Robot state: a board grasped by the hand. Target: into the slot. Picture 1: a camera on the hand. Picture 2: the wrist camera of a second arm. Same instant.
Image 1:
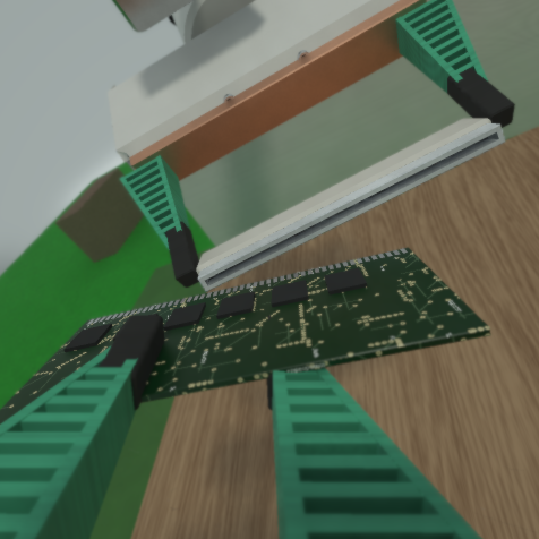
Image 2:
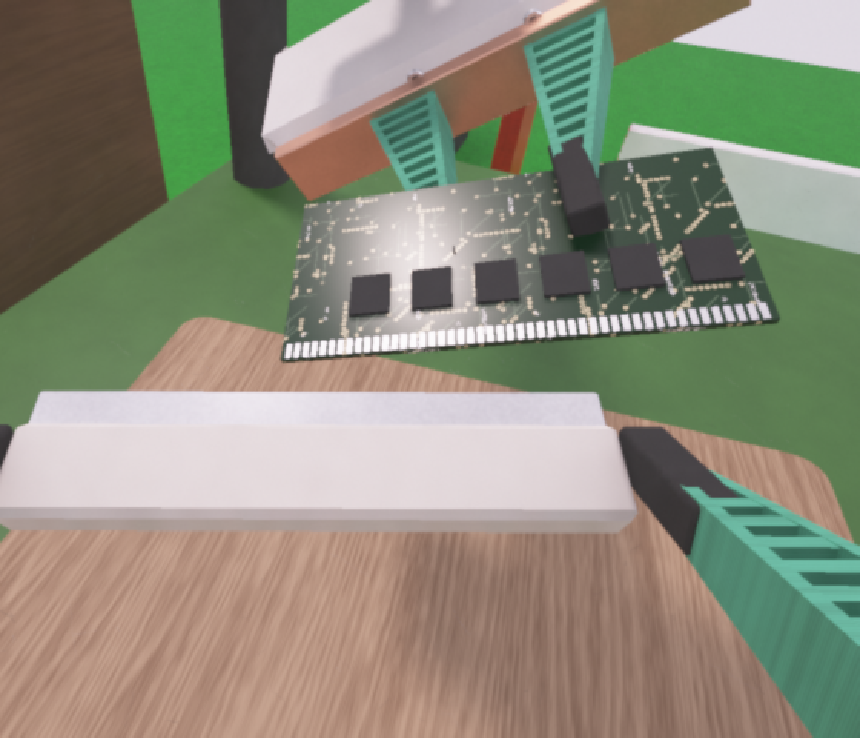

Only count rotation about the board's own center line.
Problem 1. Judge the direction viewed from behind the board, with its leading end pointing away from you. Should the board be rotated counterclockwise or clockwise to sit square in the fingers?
clockwise

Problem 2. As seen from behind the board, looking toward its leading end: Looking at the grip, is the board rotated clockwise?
no

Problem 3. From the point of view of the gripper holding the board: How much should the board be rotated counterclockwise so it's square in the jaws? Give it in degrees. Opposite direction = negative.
-15

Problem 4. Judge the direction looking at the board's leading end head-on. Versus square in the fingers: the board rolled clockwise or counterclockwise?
clockwise
